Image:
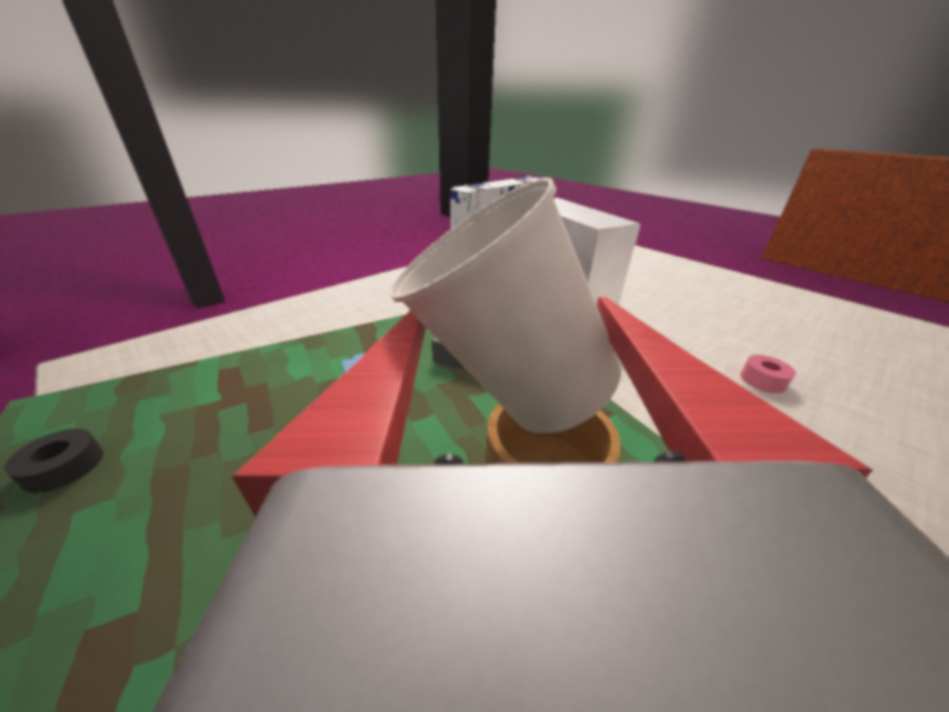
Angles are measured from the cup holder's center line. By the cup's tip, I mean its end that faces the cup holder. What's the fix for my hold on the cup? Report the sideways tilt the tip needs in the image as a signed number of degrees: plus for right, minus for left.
-34°

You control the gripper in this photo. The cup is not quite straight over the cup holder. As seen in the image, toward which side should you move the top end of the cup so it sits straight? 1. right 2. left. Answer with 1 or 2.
1
